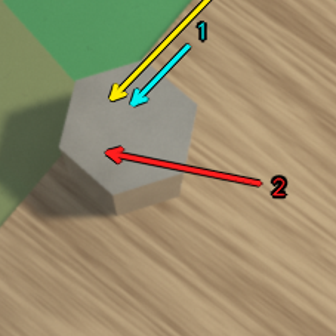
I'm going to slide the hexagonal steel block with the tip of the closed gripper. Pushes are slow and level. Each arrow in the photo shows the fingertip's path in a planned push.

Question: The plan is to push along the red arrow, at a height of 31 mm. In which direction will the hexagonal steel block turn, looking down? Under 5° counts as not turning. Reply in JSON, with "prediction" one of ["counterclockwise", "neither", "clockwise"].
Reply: {"prediction": "clockwise"}
